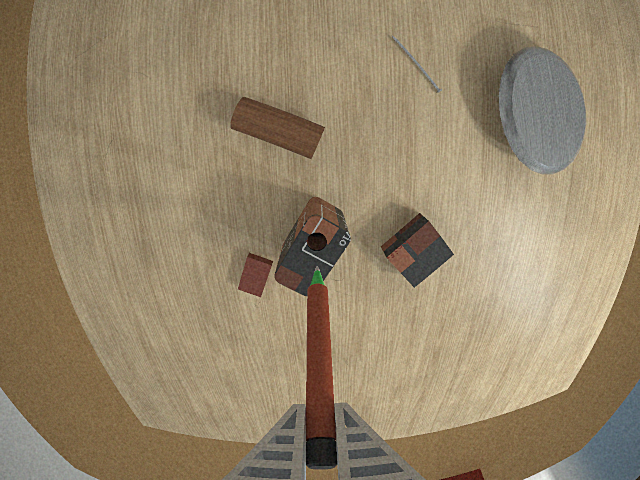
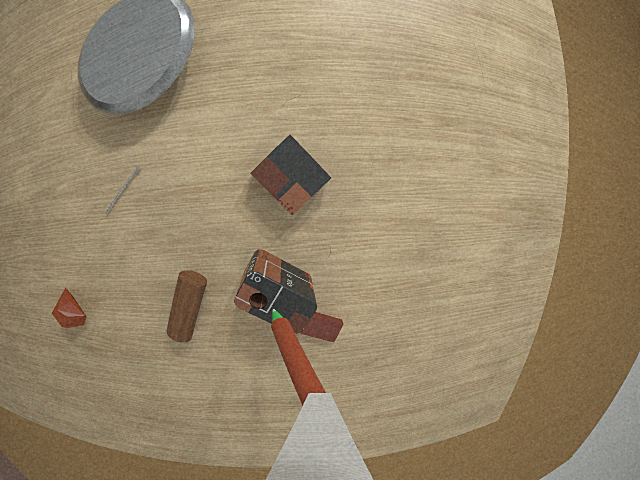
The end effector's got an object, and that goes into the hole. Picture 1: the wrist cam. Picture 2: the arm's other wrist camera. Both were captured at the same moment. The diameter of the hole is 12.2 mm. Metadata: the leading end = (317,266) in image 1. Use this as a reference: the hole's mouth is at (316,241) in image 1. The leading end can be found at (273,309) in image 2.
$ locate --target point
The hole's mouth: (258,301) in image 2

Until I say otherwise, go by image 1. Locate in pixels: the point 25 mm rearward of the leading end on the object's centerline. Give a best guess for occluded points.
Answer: (317,298)
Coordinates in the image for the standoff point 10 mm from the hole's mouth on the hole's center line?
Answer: (316,248)
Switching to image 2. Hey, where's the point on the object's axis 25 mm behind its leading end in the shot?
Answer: (282,330)
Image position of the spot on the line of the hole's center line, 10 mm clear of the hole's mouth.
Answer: (256,308)
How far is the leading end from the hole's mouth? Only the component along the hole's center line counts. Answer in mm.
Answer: 12.0 mm
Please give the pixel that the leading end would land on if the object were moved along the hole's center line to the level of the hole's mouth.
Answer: (274,300)
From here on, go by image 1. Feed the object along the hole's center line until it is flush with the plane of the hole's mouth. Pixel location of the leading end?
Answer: (317,257)
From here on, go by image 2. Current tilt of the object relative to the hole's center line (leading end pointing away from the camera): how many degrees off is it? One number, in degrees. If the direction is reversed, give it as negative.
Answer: 3
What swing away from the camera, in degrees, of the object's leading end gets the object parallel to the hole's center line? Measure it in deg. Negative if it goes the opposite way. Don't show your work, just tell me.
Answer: -3
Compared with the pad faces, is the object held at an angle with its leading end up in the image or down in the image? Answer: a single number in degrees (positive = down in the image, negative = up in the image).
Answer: 0
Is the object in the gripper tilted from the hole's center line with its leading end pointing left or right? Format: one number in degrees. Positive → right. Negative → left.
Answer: -13
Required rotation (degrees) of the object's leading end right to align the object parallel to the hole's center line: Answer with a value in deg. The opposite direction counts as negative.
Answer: 13
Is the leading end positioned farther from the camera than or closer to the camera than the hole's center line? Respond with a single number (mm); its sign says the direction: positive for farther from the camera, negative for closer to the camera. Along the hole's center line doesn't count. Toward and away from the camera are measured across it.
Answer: -2.1
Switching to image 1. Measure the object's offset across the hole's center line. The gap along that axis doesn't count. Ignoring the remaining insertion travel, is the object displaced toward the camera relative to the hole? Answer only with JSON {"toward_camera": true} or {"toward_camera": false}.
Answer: {"toward_camera": false}
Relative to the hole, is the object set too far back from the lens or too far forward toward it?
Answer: Too far back from the lens, 10.6 mm.
